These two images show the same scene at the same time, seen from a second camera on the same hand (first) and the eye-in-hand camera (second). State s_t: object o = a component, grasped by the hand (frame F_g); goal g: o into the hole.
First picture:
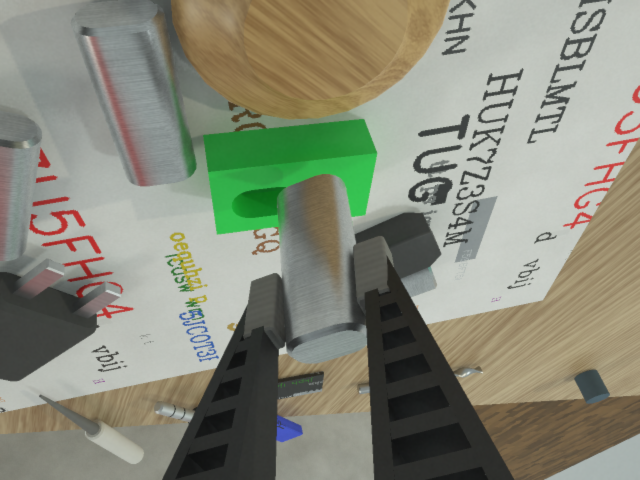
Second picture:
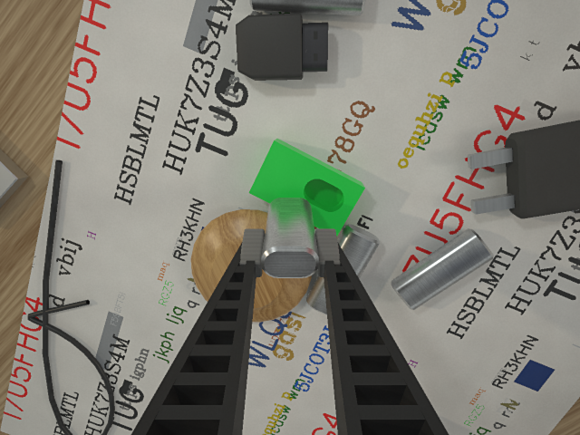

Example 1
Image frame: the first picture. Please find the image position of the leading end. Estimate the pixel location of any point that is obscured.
[311, 192]
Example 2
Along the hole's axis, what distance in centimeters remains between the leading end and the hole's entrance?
0.79 cm
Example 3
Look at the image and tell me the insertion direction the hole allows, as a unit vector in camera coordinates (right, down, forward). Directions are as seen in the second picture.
[0.08, -0.28, 0.96]
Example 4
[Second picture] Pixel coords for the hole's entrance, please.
[323, 195]
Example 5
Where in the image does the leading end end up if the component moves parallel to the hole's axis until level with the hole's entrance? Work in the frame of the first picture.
[305, 171]
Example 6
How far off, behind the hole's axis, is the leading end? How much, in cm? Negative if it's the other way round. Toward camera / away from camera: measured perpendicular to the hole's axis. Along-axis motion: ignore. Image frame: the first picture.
-0.91
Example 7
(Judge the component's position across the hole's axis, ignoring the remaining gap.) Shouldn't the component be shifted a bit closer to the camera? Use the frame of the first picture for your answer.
No
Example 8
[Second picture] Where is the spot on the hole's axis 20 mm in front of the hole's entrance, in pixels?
[324, 206]
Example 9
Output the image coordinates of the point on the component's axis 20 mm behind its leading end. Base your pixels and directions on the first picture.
[317, 248]
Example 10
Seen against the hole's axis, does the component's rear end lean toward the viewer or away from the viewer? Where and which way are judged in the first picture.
Toward
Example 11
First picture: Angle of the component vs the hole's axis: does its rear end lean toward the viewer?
Yes
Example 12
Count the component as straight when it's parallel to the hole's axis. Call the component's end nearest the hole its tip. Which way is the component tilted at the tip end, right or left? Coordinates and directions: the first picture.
Right
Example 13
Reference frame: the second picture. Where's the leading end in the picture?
[289, 209]
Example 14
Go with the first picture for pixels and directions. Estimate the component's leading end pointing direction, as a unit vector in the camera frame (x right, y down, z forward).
[-0.09, -0.75, 0.65]
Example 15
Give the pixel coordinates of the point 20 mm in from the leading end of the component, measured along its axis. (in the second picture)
[289, 227]
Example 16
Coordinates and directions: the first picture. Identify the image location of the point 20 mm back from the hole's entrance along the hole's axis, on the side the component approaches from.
[276, 257]
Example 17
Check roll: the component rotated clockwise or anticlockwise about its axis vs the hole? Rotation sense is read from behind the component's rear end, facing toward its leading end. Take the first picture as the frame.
Anticlockwise
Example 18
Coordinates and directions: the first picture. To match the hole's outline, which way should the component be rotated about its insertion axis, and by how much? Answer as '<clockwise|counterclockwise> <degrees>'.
clockwise 26
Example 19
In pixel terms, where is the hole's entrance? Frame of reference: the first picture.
[265, 202]
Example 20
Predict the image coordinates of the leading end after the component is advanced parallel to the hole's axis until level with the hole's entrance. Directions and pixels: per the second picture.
[291, 204]
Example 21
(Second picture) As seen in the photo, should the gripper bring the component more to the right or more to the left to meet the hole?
It should bring it more to the right.
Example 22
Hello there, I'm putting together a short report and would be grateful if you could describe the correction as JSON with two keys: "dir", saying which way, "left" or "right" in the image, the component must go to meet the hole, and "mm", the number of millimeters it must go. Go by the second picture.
{"dir": "right", "mm": 15.3}
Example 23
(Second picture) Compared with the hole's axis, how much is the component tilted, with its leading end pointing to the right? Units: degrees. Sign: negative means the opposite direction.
-4
